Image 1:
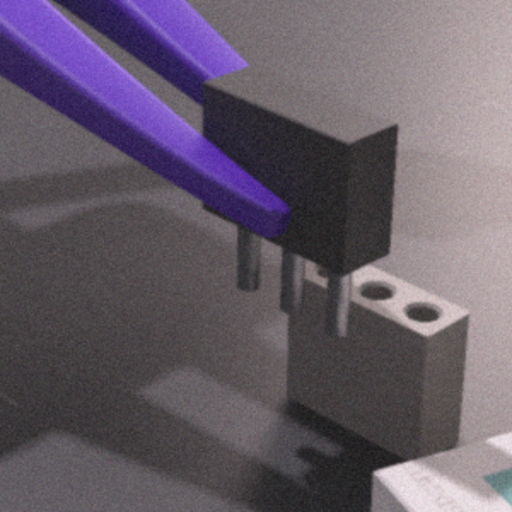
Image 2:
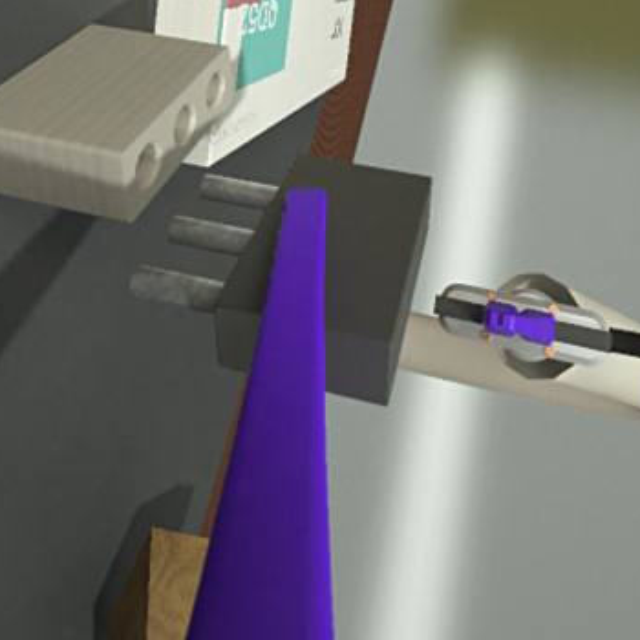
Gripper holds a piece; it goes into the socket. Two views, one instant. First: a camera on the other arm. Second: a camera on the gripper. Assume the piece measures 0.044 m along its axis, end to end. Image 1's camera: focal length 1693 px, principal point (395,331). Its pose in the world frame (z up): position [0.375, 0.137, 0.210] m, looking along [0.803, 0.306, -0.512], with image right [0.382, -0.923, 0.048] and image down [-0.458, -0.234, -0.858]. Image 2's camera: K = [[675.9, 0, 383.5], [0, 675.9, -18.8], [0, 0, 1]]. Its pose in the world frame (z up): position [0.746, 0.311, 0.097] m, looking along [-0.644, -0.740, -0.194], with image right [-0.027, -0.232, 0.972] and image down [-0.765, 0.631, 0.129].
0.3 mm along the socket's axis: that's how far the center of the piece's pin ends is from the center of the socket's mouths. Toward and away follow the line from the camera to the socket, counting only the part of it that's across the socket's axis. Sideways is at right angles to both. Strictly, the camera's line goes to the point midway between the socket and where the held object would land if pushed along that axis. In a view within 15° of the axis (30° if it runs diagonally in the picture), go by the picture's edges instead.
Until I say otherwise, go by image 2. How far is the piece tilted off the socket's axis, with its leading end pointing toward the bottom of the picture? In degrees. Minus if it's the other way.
1

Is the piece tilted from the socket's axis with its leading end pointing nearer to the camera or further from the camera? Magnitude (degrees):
0 deg

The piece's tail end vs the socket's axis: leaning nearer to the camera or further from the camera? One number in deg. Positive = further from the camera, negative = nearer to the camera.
0

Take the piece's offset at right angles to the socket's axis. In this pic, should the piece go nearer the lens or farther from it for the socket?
Nearer

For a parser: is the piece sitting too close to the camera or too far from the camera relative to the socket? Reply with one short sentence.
It is too far from the camera.

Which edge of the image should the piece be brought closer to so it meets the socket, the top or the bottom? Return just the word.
top

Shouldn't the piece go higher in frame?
Yes
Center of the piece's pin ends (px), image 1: (291,308)
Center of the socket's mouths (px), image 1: (377,290)
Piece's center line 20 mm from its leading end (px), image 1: (294,217)
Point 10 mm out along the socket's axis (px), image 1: (379,246)
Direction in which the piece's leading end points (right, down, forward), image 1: [-0.06, 0.86, 0.51]
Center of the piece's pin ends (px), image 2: (174,229)
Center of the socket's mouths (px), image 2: (185,124)
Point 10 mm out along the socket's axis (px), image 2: (237,133)
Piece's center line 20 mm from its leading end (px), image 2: (279,250)
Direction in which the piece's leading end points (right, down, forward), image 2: [-0.98, -0.12, 0.19]
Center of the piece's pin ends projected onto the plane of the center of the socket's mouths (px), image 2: (172,228)
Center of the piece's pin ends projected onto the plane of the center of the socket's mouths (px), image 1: (291,309)

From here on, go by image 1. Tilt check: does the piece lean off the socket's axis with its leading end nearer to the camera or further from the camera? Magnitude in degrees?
0 deg
